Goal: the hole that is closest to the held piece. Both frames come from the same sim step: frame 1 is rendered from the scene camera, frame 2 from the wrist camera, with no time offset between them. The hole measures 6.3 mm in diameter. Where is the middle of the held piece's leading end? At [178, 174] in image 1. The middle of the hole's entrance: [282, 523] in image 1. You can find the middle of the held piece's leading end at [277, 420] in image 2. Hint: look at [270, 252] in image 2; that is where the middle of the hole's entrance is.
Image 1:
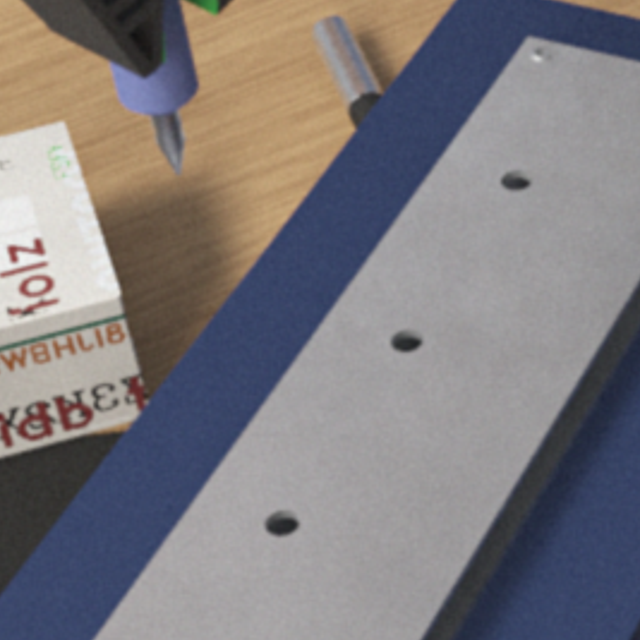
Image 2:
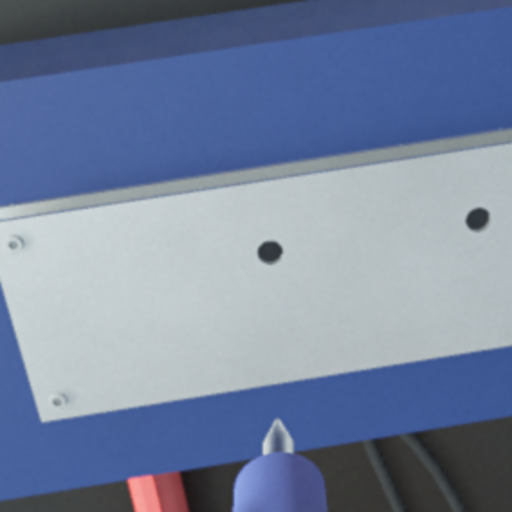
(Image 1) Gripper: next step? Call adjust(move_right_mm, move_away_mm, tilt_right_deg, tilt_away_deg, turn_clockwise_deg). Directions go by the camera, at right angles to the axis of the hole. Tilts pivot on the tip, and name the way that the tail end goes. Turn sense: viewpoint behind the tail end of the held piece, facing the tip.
adjust(3.5, -4.0, 0, 0, 0)
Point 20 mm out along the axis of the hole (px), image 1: [264, 446]
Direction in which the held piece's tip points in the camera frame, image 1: [0.01, 0.67, 0.74]
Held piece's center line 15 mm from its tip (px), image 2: [279, 481]
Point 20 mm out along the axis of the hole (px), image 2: [271, 288]
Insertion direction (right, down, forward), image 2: [-0.09, -0.34, 0.94]
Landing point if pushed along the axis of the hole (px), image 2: [270, 231]
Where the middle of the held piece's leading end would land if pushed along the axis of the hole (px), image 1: [259, 511]

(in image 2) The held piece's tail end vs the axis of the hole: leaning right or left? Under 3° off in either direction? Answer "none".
none
